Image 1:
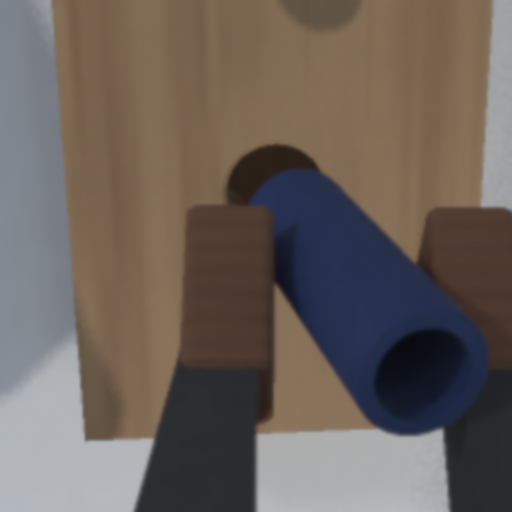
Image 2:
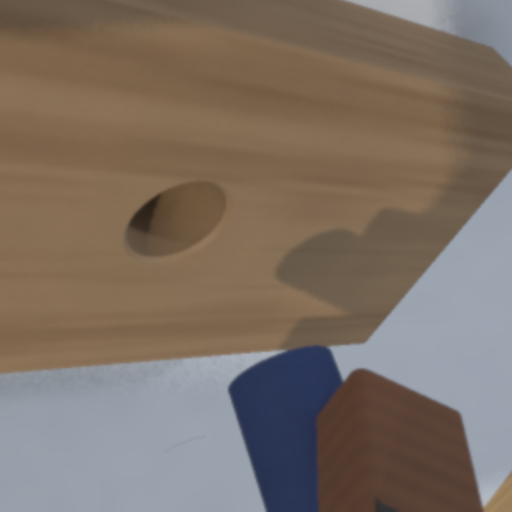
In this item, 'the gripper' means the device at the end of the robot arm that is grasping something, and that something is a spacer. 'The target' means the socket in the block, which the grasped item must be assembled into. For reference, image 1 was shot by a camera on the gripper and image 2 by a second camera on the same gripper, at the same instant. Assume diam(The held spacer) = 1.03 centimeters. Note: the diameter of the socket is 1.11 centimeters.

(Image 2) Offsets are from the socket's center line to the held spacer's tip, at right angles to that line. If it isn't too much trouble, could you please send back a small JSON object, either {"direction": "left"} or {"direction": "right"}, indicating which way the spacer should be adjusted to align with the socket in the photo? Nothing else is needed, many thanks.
{"direction": "left"}

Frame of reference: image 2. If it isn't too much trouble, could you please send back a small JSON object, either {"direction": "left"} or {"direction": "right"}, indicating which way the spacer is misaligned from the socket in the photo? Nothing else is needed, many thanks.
{"direction": "right"}

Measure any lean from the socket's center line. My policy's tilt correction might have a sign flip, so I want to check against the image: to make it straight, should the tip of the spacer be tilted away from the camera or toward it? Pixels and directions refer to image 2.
The tip should be tilted away from the camera.

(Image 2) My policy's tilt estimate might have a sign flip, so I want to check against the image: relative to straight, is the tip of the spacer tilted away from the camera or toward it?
The tip is tilted toward the camera.

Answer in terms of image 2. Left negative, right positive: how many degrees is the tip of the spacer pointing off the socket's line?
9°

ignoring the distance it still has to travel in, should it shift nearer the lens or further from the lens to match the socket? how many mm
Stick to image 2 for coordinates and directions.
nearer the lens, 2.9 mm
